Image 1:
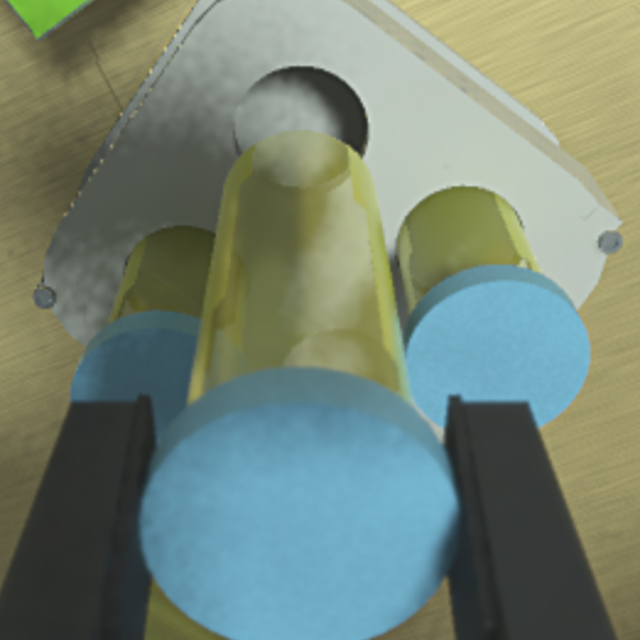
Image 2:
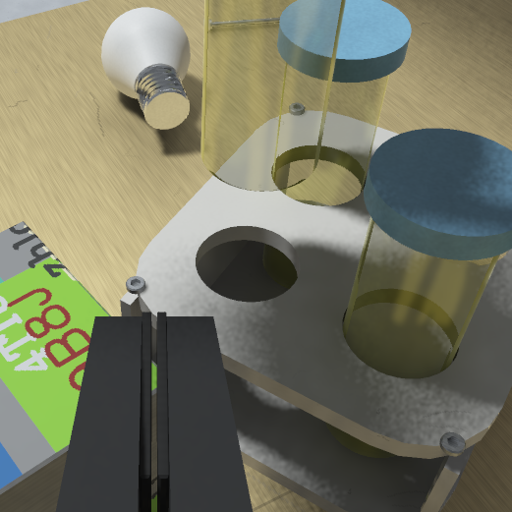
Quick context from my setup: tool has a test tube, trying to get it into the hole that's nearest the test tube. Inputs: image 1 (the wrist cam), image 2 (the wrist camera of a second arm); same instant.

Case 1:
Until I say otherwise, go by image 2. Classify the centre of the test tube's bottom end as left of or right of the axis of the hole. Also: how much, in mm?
right, 0.3 mm
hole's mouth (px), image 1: [300, 133]
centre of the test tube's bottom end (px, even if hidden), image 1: [299, 202]
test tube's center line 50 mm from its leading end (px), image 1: [299, 368]
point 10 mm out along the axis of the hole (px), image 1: [300, 151]
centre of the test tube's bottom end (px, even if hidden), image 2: [259, 156]
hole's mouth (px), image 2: [247, 262]
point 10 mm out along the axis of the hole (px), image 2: [250, 232]
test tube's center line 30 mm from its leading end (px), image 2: [271, 24]
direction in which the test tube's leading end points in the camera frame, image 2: [0.03, 0.68, 0.73]
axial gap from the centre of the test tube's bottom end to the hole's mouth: 32.6 mm
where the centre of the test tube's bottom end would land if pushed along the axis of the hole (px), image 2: [248, 262]
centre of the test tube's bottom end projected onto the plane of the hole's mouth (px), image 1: [299, 134]
